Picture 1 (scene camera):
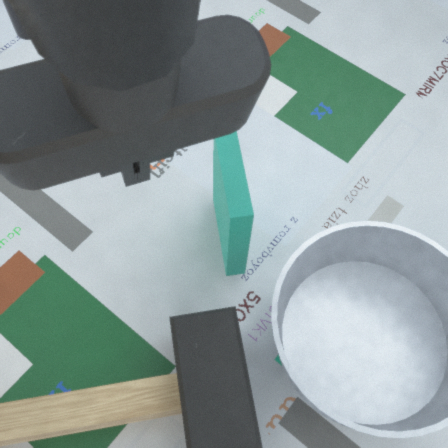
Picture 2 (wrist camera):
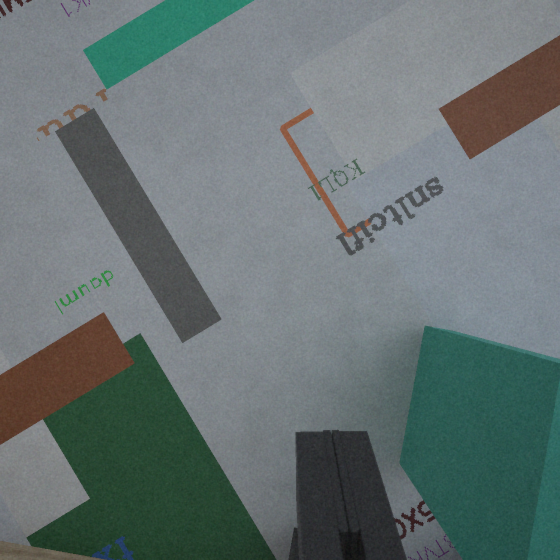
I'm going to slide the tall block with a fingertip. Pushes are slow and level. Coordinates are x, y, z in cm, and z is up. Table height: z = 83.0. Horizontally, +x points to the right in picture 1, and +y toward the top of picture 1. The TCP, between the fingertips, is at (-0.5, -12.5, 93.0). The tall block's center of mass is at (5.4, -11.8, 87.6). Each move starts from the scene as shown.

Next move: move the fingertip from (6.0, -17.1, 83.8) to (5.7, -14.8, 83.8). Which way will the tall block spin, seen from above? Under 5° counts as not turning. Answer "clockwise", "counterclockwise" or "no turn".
no turn

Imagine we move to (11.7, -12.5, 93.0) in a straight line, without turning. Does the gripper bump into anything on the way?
No
